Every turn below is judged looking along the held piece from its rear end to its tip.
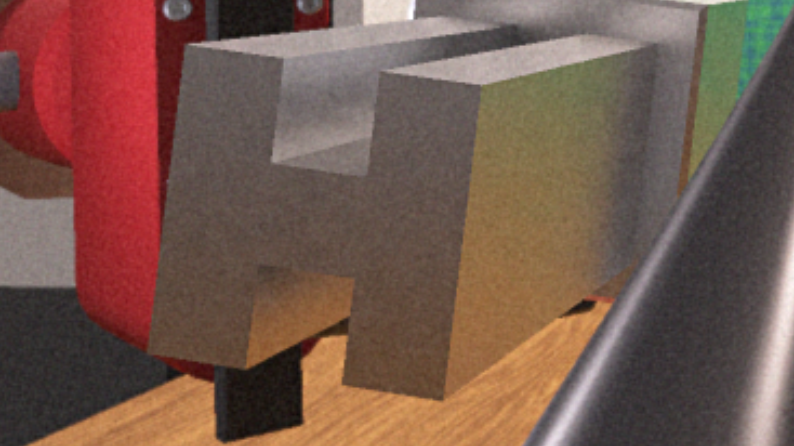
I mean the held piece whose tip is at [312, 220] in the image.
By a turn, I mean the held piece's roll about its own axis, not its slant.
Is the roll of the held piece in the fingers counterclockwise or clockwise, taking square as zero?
Counterclockwise
